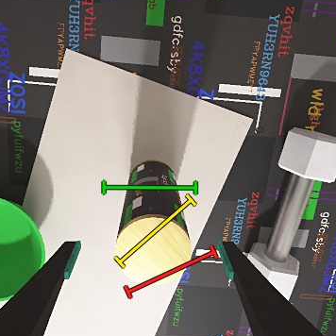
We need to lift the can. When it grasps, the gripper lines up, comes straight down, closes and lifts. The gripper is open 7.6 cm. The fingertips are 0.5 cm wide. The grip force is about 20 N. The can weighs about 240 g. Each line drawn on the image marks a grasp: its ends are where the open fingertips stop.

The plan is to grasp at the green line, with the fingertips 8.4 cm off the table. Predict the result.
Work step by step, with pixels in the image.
Open fingertips: (103, 187) and (195, 187)
Way in: clear.
The fingers overlap it by 5.0 cm from their tips.
They only catch its edge, so the first finger pushes it aside.
Answer: A finger catches its edge, and pushes it aside.
